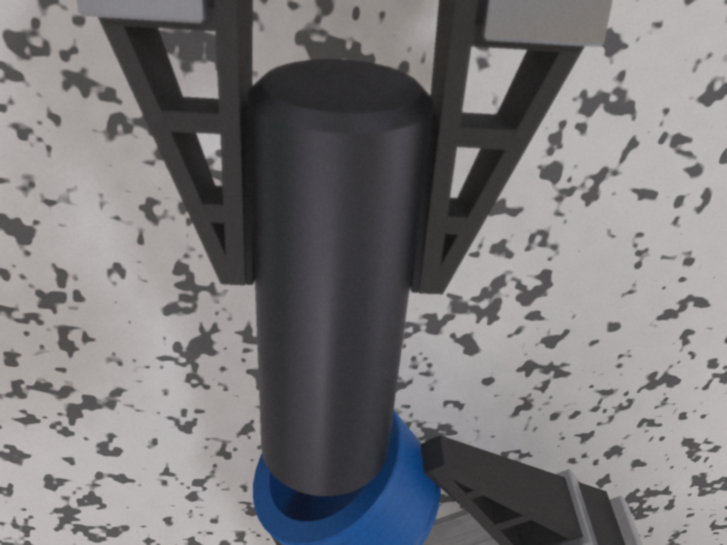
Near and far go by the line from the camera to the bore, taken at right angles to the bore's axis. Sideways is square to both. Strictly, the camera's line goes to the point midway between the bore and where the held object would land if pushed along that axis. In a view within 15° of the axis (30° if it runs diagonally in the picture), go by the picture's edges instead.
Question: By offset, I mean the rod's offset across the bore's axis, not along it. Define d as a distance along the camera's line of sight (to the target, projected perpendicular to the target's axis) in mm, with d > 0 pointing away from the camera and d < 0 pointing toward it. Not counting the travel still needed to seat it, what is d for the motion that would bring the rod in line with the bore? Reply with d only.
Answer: 6.9

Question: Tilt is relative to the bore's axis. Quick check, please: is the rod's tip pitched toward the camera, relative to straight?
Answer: No

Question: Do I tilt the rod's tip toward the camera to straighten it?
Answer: Yes.

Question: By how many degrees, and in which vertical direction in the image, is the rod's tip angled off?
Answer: 28° down

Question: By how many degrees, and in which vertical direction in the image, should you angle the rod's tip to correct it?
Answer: 28° up
